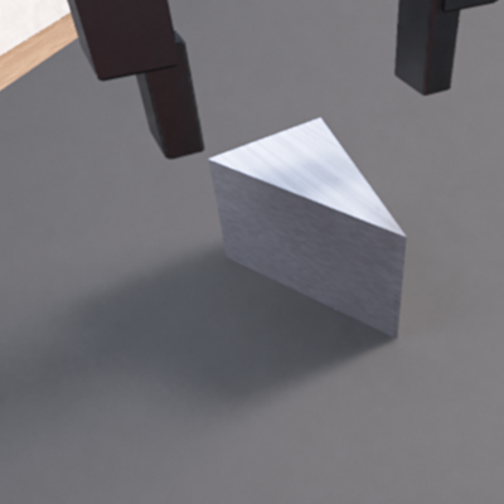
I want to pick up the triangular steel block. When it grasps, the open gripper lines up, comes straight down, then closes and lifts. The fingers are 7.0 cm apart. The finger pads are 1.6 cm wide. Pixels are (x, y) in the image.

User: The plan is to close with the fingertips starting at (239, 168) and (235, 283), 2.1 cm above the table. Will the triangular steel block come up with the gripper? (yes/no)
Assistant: no
